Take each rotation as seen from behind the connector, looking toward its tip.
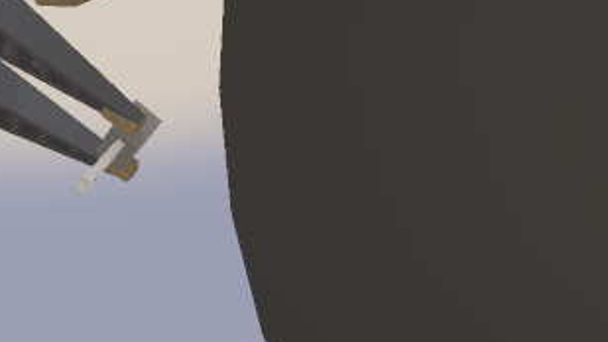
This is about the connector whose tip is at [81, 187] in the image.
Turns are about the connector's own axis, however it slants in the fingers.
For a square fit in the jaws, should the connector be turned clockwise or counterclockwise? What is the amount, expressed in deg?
clockwise, 15°
